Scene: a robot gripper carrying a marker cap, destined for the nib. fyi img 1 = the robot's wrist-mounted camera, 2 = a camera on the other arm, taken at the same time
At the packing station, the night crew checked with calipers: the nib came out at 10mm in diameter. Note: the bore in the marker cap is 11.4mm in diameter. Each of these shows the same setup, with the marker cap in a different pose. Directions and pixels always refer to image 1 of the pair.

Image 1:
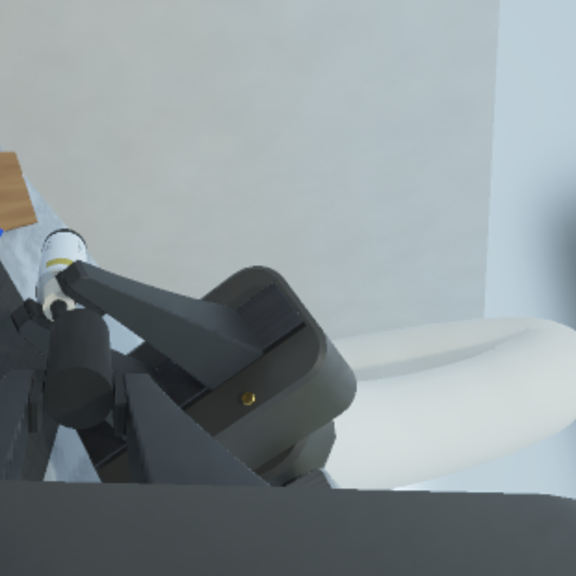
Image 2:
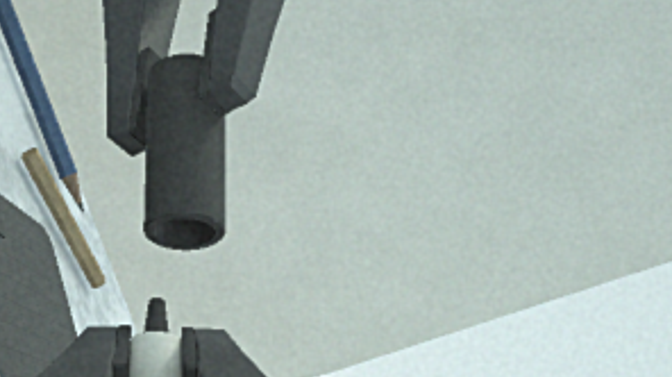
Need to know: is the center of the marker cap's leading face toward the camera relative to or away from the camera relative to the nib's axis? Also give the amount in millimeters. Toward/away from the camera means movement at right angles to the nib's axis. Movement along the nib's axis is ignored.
1 mm toward
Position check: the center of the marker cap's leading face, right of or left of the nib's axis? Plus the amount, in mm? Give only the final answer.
6 mm right
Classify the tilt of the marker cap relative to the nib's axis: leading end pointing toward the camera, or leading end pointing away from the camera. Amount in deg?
0 degrees
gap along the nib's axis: 12 mm

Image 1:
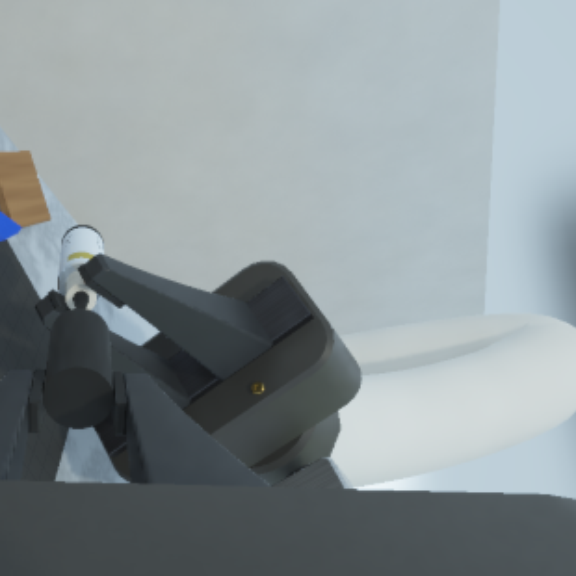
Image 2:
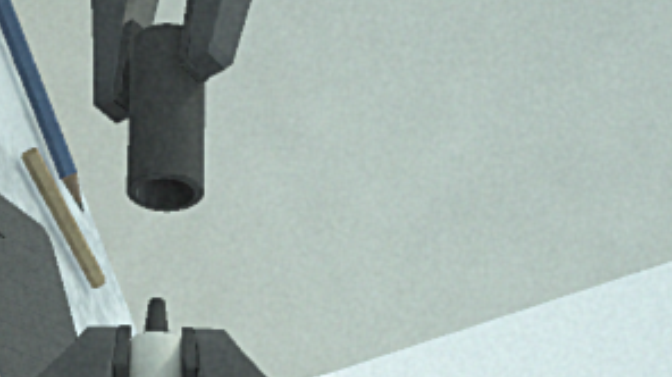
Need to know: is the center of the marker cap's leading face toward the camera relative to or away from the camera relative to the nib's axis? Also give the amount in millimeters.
2 mm toward
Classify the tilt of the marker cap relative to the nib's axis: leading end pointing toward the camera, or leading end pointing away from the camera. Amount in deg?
0 degrees
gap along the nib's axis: 23 mm

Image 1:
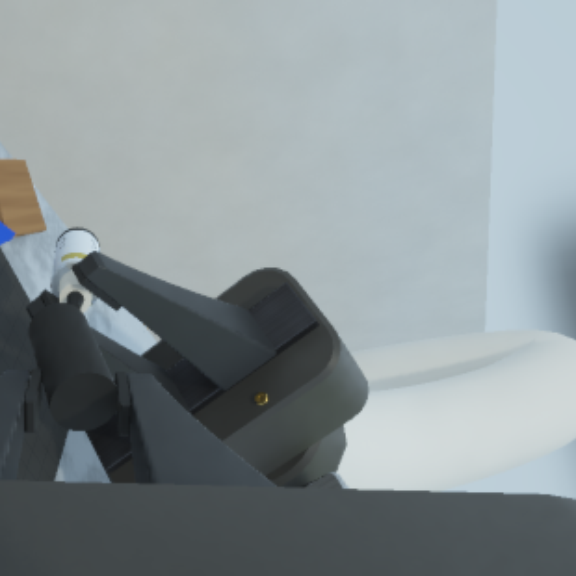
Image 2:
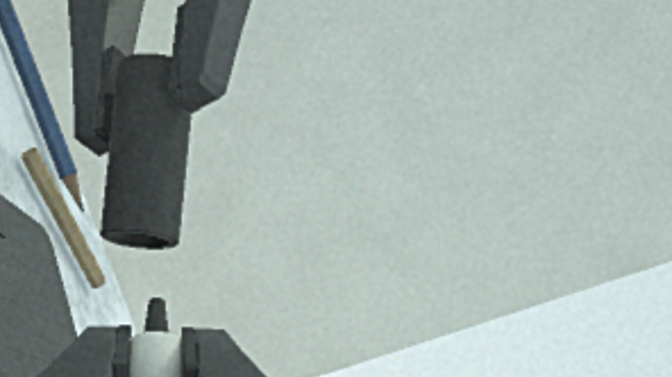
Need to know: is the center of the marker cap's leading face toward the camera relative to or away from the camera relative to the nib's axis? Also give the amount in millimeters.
1 mm away
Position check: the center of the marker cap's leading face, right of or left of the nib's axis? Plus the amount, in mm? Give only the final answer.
4 mm left
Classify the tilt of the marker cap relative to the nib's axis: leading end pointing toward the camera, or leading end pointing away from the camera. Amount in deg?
6 degrees toward
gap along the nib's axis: 13 mm

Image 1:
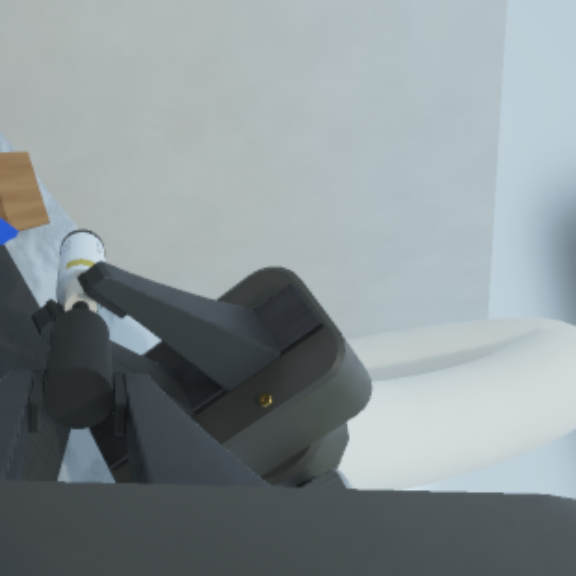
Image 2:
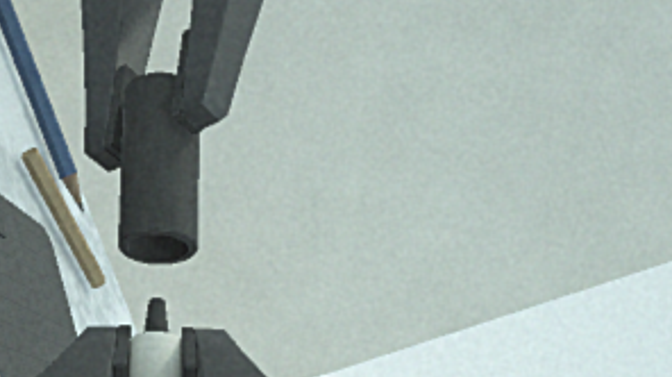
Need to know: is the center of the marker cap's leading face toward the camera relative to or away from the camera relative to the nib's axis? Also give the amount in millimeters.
0 mm
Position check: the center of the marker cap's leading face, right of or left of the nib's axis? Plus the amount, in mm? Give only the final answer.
0 mm
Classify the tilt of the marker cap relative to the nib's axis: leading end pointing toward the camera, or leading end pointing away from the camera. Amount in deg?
0 degrees
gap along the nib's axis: 10 mm
